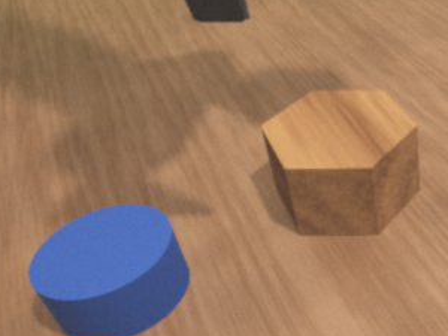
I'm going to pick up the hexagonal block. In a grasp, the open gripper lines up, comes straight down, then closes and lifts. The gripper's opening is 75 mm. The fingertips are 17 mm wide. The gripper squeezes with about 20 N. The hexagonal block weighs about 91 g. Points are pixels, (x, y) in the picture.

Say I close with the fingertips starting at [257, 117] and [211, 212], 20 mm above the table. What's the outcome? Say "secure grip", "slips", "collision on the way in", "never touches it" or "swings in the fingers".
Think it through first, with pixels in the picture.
Way in: clear.
Between the pads: nothing. They close 8 mm to the side of it.
Answer: never touches it
